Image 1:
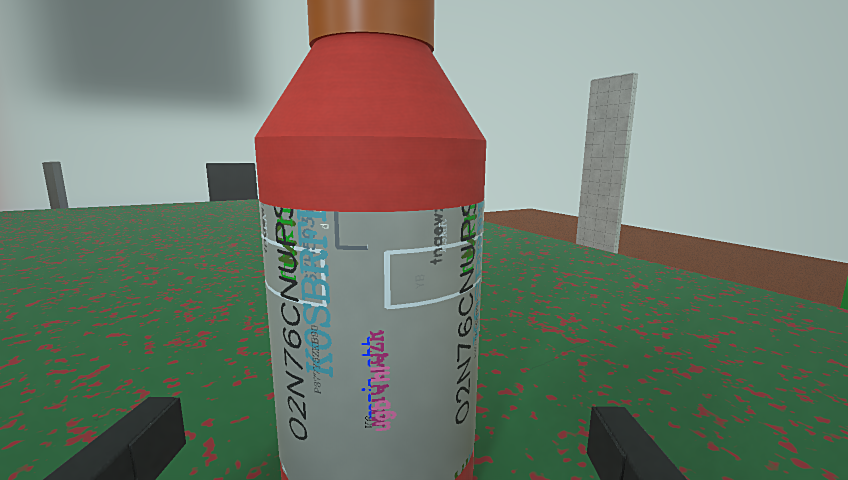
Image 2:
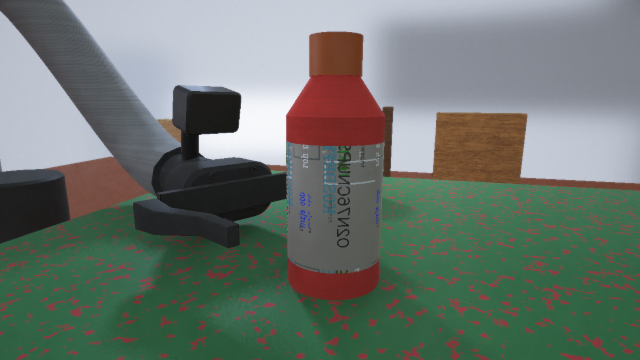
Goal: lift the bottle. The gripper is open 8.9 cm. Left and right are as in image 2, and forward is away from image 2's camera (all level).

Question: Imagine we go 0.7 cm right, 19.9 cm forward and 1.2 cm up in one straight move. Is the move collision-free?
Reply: No.
